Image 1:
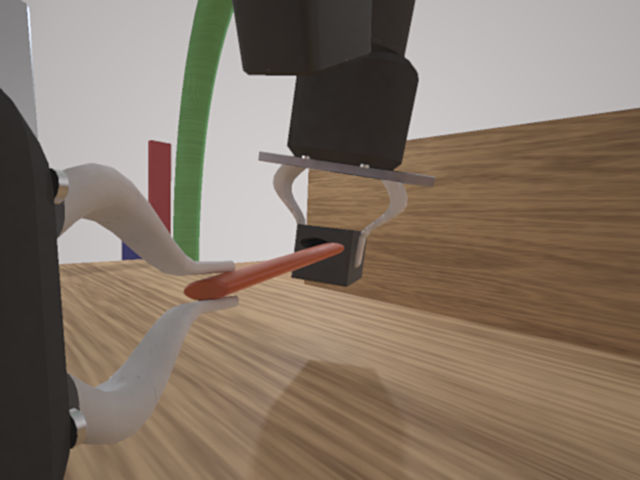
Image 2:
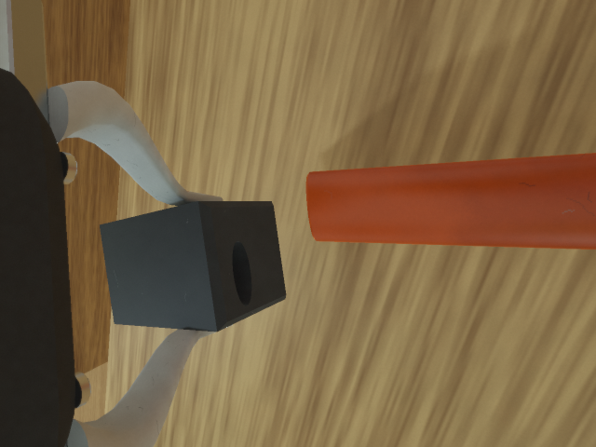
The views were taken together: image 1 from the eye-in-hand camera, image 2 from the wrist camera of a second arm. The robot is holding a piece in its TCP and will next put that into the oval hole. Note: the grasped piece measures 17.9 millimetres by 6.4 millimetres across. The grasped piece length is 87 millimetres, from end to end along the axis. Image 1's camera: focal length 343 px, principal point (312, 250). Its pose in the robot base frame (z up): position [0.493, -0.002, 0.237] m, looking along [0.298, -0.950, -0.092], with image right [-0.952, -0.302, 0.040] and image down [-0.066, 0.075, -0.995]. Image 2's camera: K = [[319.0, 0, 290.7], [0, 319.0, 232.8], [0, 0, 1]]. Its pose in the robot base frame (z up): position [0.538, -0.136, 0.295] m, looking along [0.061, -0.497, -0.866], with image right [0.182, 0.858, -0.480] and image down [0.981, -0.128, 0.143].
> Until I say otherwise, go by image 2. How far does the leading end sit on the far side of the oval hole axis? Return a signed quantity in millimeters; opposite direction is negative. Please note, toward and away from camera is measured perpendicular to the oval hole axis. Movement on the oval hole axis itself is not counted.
0.0
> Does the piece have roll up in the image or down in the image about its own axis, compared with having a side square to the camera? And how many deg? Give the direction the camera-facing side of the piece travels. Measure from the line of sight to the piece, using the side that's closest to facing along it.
Down, 16 degrees
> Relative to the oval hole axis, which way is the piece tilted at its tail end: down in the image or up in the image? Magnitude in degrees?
Down, 8 degrees
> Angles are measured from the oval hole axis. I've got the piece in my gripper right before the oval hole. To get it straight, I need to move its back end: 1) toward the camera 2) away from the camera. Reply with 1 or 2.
1
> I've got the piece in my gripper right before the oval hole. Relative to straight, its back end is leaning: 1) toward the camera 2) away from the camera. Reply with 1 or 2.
2
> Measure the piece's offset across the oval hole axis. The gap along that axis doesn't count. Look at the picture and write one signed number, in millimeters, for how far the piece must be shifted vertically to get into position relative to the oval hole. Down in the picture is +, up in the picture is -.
+15.4 mm
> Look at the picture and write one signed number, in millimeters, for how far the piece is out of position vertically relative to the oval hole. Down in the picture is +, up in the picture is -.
-15.4 mm
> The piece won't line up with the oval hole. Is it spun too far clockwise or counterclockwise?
It's spun 15° too far counterclockwise.
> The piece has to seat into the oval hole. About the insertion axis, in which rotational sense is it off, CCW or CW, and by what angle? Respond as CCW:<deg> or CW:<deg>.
CCW:15
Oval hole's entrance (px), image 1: (315, 243)
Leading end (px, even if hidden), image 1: (328, 249)
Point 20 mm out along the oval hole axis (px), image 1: (303, 244)
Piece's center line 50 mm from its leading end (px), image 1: (274, 267)
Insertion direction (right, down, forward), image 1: [0.31, -0.03, 0.95]
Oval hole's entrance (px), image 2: (242, 273)
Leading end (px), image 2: (310, 207)
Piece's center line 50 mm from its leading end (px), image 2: (563, 203)
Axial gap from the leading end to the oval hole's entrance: 25.0 mm
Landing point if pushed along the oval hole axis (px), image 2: (236, 220)
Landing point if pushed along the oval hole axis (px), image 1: (340, 248)
